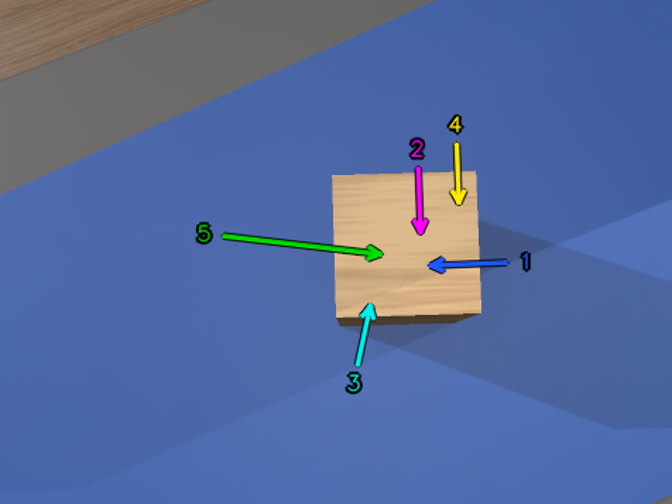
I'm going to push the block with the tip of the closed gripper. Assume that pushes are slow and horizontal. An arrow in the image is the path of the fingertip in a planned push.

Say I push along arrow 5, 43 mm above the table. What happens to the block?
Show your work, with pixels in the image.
The push goes from (224, 236) to (380, 254).
In the image, it goes mostly right.
The center of mass is at (400, 257).
The push's line passes through the center of mass.
Pushing right, through the center of mass, slides it with almost no turn.
Answer: It slides along with almost no turn.
